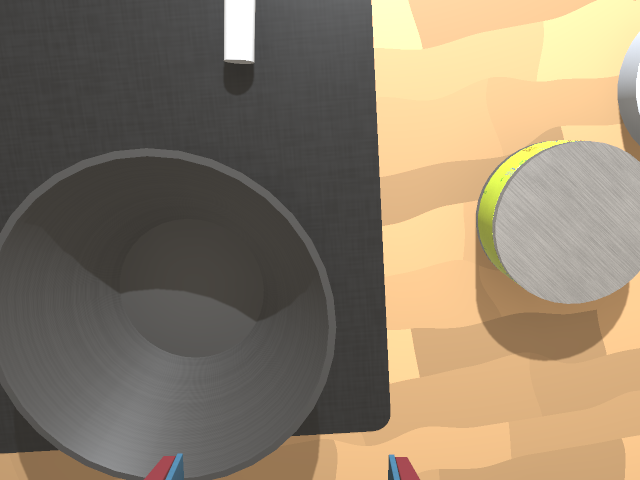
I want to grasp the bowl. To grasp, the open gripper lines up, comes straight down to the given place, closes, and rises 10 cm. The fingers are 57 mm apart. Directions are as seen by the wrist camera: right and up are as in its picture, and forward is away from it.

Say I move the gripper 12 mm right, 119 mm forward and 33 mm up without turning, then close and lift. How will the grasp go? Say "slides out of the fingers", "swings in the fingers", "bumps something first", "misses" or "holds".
swings in the fingers
